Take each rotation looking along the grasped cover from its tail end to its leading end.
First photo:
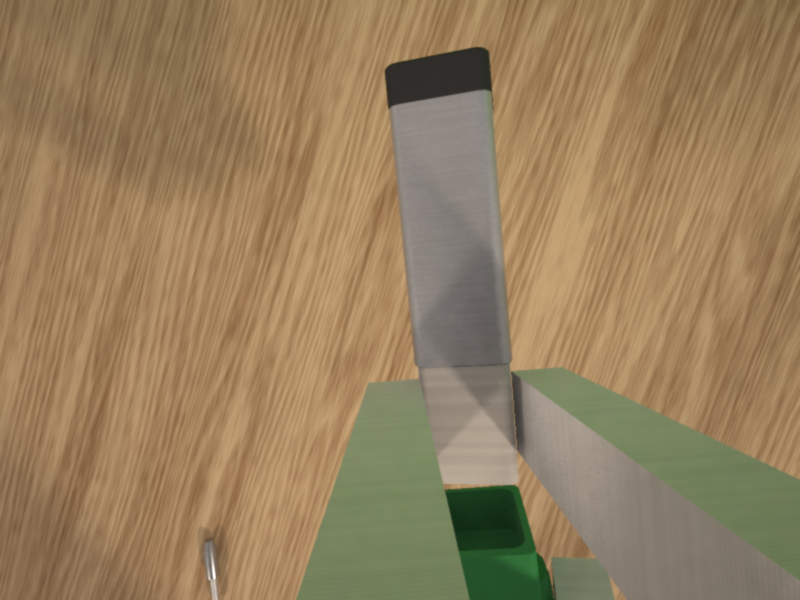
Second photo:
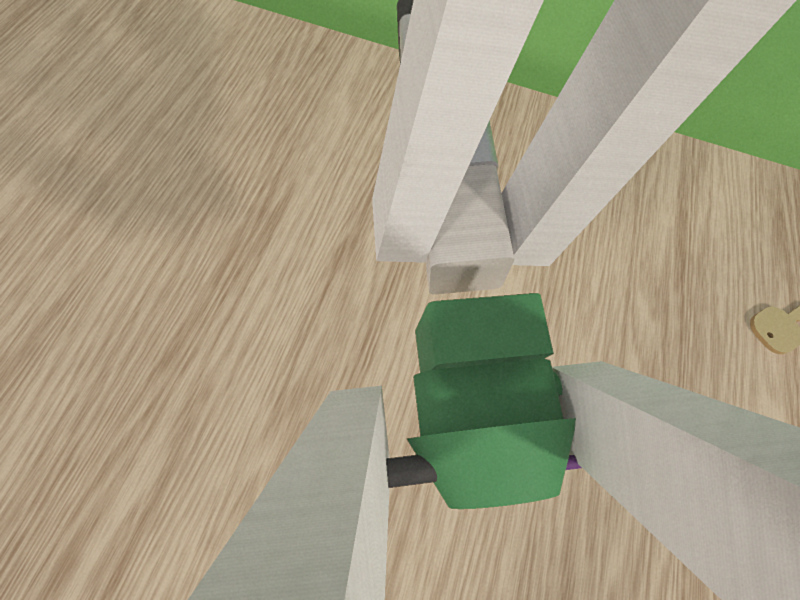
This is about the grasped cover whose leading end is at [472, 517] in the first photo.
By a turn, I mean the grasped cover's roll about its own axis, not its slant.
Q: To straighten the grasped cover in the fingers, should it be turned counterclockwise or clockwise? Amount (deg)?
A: Counterclockwise, 7°
